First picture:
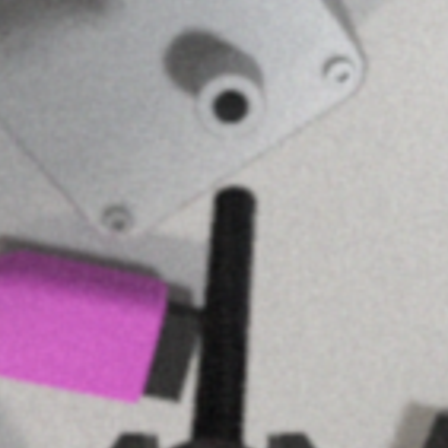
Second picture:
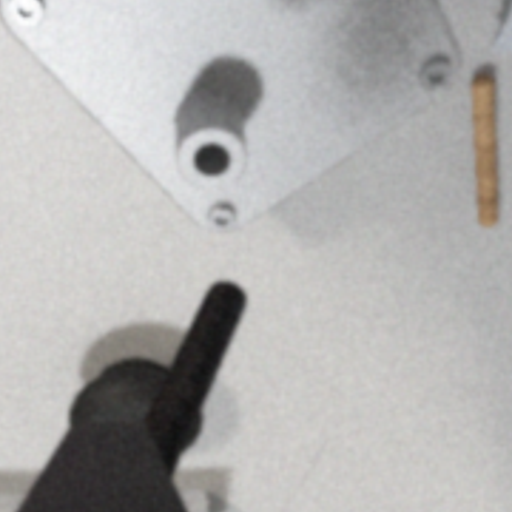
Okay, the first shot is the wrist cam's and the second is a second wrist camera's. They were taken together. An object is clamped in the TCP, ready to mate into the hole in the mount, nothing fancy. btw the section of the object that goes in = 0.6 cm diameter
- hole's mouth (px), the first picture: x=230, y=107
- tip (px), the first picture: x=235, y=199
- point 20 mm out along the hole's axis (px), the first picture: x=232, y=158
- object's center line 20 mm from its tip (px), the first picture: x=225, y=320
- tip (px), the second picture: x=228, y=296
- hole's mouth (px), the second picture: x=211, y=160
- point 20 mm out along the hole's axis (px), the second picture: x=218, y=234
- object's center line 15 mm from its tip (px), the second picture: x=196, y=364
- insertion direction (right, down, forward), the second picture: [-0.08, -0.74, 0.67]
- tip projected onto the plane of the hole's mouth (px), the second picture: x=215, y=160
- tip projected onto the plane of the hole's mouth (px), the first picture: x=230, y=103
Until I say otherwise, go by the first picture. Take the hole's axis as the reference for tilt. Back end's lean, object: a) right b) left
b
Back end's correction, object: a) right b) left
a
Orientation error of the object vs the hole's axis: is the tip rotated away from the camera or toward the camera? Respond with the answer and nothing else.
toward
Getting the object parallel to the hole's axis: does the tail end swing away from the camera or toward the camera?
toward
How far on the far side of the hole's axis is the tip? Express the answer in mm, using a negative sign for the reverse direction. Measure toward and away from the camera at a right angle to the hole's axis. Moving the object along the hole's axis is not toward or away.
-0.6
